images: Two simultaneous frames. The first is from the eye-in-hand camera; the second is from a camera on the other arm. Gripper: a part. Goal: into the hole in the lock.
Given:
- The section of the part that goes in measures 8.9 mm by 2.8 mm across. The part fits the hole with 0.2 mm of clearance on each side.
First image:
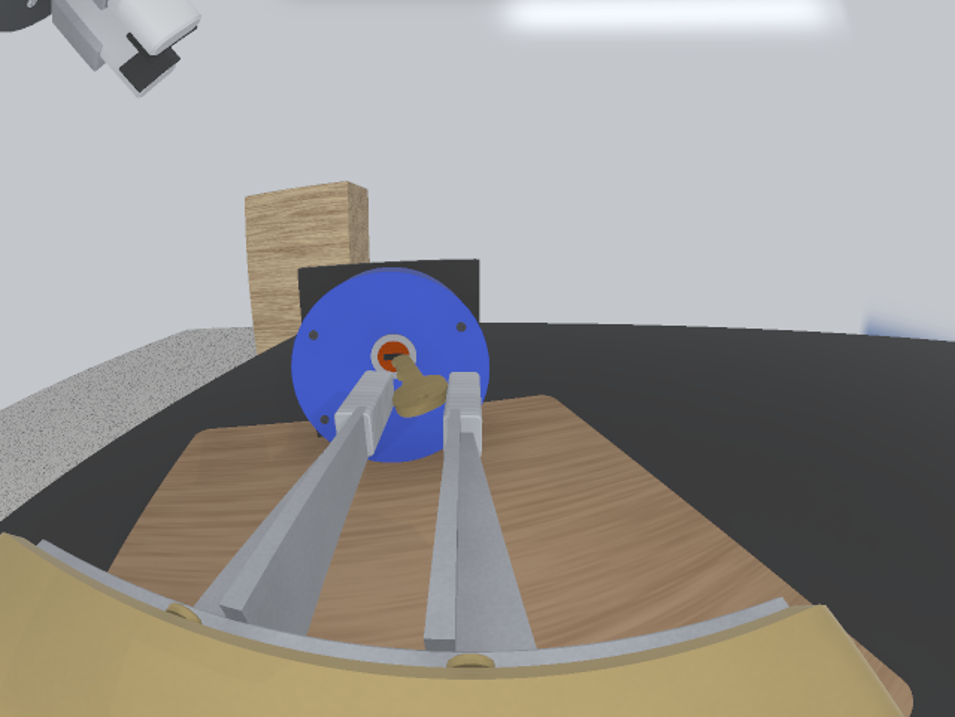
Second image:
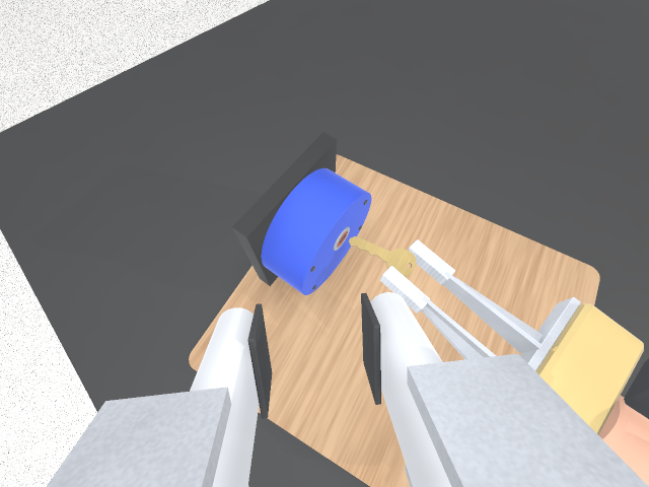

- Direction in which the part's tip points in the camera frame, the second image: [-0.91, -0.40, 0.15]
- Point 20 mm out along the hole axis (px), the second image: [364, 253]
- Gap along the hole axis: 5 mm
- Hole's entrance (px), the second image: [342, 239]
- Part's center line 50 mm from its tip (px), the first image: [425, 403]
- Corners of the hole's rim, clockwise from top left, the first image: [383, 354], [403, 353], [403, 359], [383, 360]
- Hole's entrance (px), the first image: [393, 356]
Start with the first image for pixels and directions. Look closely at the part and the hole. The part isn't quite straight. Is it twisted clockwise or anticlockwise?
anticlockwise
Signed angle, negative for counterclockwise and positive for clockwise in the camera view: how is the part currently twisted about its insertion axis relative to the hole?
-16.8°
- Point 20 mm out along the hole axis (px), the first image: [392, 370]
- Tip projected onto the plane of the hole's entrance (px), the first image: [398, 355]
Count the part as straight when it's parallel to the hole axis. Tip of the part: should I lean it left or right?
Right.
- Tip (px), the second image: [349, 240]
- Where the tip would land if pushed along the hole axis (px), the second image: [344, 236]
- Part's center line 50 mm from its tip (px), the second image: [410, 266]
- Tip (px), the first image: [398, 358]
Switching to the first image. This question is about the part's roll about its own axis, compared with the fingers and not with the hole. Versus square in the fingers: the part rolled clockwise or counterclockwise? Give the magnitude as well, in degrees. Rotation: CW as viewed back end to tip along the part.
Counterclockwise, 17.7 degrees
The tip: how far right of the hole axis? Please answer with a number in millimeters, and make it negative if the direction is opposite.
+2
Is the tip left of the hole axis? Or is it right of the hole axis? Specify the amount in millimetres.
Right, 2 mm
